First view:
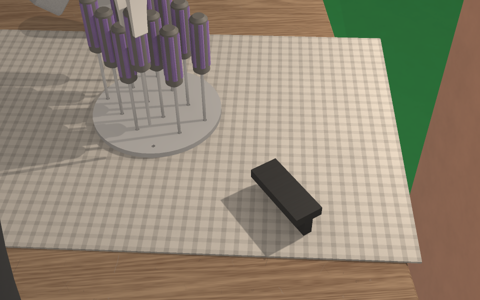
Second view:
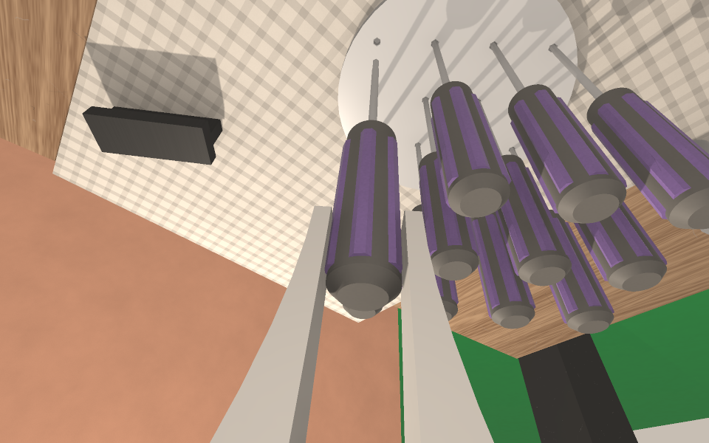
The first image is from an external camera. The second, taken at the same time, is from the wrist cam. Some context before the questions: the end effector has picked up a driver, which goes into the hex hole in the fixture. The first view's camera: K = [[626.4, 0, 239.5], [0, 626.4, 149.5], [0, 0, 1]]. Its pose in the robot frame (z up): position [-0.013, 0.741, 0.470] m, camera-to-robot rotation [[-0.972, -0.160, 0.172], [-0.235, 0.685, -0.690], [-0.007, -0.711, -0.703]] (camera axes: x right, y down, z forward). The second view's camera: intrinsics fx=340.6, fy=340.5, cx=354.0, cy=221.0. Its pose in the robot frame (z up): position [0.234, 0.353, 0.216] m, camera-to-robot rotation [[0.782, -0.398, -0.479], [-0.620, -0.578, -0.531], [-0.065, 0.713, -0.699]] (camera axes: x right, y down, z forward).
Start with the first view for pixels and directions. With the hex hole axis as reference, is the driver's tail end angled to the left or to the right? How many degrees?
0 degrees
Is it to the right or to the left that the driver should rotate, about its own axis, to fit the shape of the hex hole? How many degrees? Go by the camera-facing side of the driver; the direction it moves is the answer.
Hard to tell from this view: somewhere between 31 degrees left and 8 degrees right. A closer look or another angle would help.
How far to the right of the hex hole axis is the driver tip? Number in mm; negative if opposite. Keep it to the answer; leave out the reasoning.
-0.1
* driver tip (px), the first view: (149, 124)
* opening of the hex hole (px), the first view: (153, 145)
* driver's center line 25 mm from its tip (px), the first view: (147, 106)
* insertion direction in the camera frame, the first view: [0.01, 0.71, 0.70]
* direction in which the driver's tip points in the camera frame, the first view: [0.01, 0.71, 0.70]
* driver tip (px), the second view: (375, 62)
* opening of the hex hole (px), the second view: (377, 41)
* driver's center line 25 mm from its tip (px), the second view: (374, 83)
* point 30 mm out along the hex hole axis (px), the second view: (375, 62)
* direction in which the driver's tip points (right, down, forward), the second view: [0.07, -0.71, 0.70]
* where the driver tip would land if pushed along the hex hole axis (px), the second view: (377, 41)
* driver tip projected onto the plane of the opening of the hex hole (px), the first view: (153, 145)
